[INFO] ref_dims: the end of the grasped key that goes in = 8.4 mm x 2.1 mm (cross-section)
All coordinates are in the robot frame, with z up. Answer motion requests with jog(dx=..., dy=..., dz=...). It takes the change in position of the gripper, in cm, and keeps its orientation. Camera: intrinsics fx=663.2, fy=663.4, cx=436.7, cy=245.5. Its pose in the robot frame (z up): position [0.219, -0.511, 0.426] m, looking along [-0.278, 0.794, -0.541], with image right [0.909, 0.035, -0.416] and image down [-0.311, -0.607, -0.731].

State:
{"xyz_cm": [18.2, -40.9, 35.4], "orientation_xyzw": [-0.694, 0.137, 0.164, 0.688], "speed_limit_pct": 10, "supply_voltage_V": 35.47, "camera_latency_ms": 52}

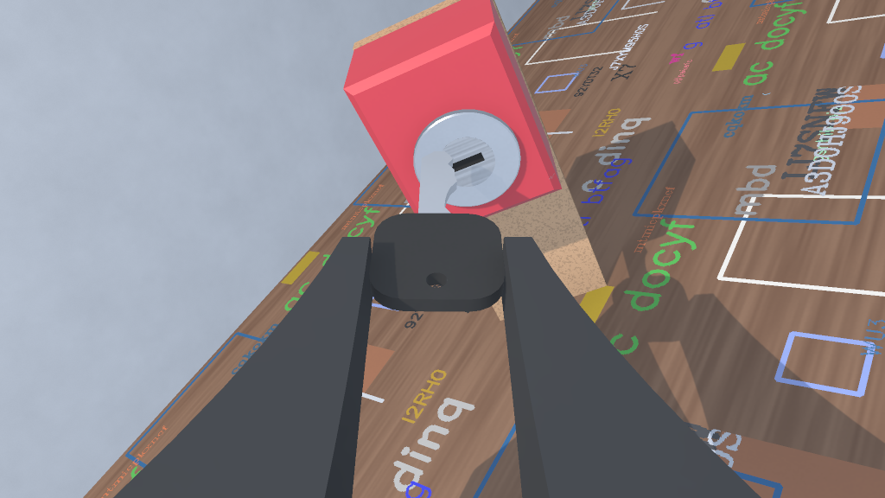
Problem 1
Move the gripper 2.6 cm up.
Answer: jog(dx=0.0, dy=0.0, dz=2.6)
